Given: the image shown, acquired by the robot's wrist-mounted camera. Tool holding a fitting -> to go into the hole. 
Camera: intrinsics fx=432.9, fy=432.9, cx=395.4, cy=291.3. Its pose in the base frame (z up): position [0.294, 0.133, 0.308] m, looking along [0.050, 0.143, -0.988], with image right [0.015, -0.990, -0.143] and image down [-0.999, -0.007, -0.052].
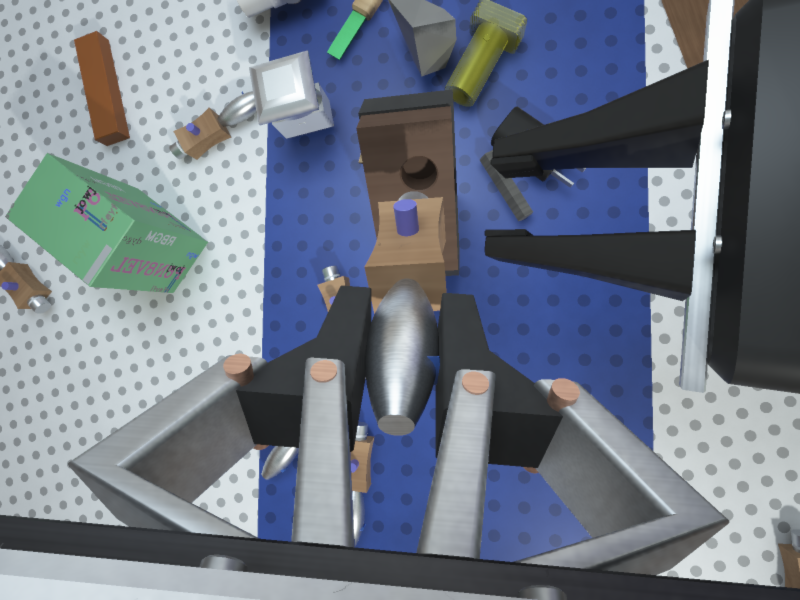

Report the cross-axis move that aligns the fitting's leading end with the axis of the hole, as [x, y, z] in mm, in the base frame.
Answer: [0.3, -0.8, 0.2]
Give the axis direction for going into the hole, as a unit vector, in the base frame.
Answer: [0.68, 0.04, -0.73]
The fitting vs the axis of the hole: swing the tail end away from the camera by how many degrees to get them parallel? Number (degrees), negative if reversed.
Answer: 0
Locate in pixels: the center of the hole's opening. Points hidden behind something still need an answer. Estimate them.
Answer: [418, 174]
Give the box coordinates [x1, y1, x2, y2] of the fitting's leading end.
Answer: [397, 191, 430, 221]
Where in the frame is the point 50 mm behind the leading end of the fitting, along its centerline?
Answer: [405, 307]
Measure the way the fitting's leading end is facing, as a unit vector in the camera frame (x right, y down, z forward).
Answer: [0.07, -0.64, 0.76]
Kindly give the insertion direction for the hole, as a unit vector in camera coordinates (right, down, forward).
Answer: [0.08, -0.65, 0.76]
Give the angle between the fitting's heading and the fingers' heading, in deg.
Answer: 0 deg
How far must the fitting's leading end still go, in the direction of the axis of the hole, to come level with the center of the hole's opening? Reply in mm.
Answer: 23.3 mm
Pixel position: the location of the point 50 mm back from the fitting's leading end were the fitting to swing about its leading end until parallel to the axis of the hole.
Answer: [404, 307]
